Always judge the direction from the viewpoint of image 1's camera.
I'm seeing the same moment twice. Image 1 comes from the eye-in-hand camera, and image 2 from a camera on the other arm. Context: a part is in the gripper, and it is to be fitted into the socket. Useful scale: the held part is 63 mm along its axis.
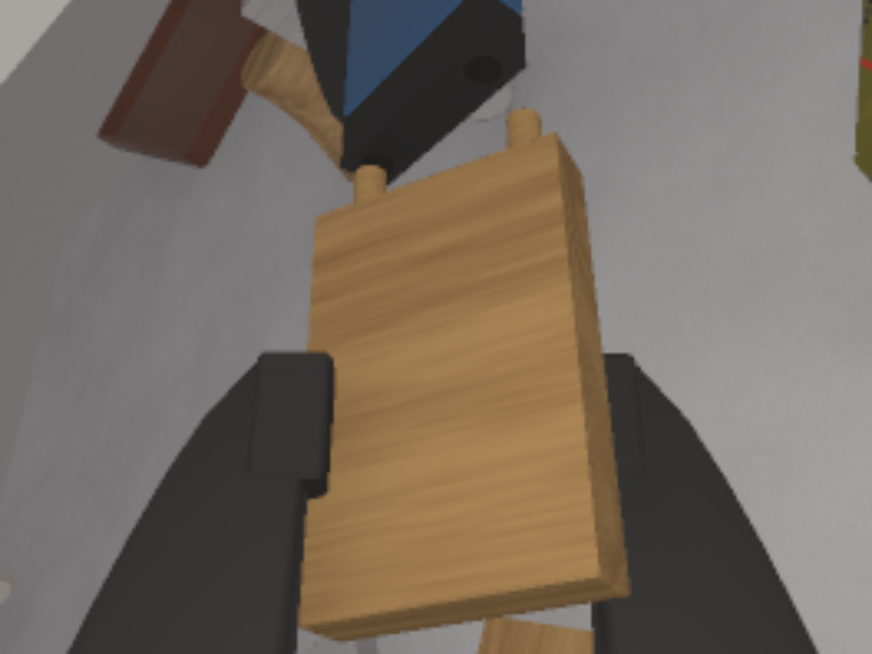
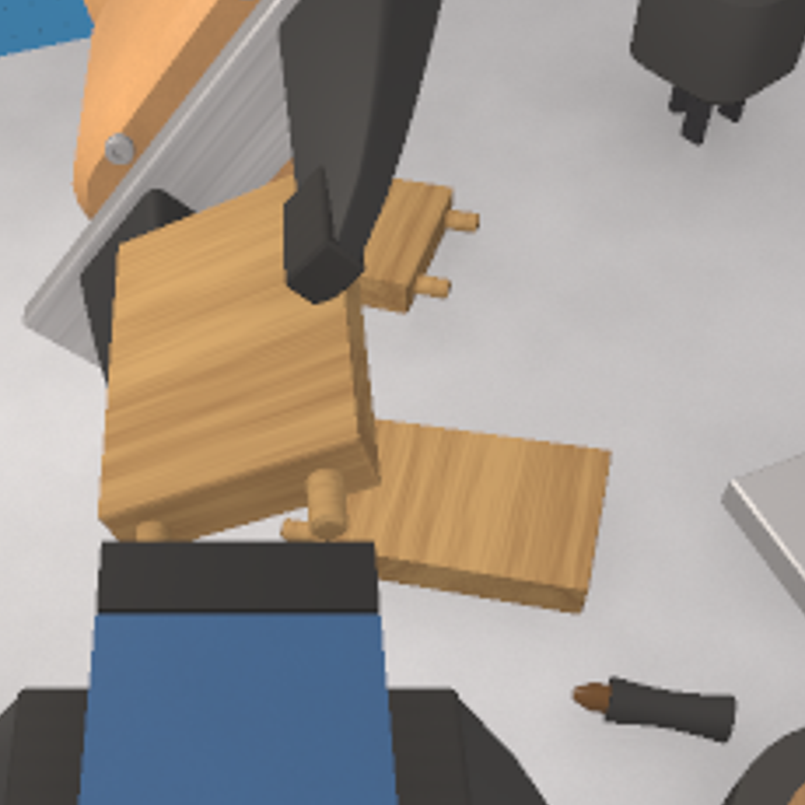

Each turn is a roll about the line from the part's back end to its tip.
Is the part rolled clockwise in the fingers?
No
